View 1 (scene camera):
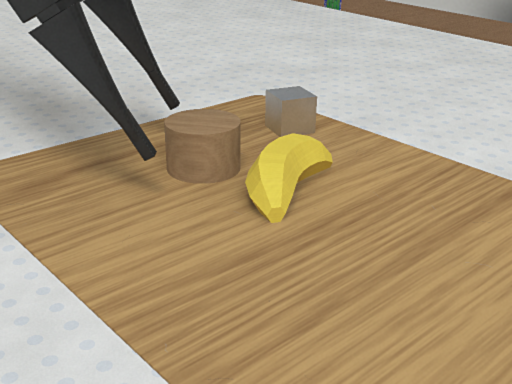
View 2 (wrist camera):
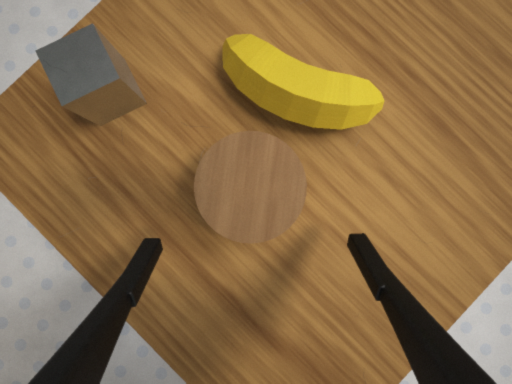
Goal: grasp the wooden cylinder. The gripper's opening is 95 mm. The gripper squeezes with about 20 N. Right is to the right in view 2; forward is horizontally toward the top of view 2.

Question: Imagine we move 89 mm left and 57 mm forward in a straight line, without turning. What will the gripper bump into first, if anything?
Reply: The wooden cylinder
